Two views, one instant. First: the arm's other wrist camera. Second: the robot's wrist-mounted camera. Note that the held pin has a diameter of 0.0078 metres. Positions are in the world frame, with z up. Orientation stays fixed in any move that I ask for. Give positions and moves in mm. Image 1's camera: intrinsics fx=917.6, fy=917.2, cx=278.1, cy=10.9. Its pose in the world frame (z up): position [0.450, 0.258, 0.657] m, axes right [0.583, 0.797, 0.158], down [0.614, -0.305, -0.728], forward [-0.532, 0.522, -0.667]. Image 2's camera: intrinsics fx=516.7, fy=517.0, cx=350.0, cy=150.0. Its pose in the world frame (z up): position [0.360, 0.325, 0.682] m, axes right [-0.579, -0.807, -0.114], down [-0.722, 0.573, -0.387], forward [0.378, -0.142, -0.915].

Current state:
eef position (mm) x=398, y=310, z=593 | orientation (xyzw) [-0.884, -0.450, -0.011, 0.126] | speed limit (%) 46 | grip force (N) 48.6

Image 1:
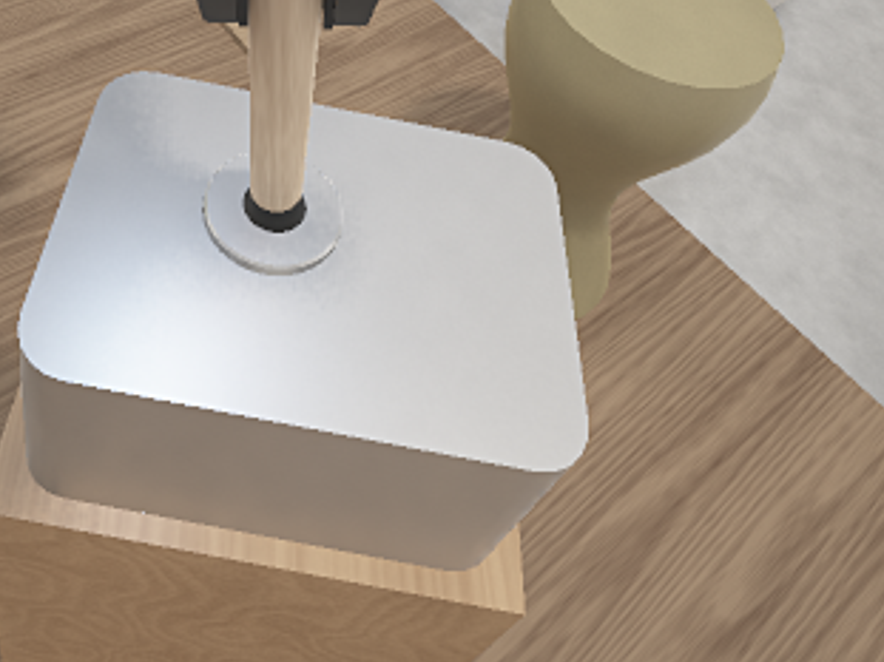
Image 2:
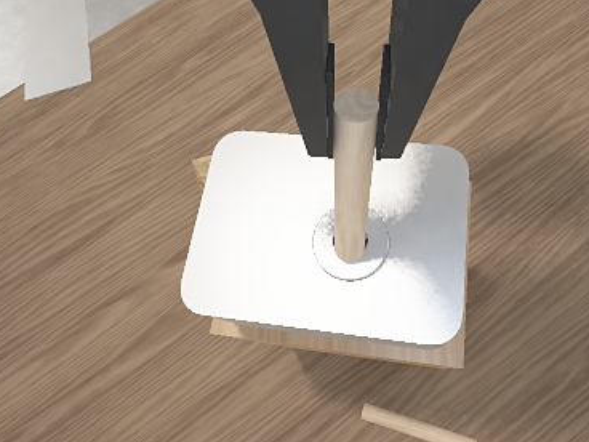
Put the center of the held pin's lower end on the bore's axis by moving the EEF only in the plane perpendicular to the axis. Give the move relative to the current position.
x=2, y=-2, z=0
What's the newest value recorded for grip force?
48.6 N
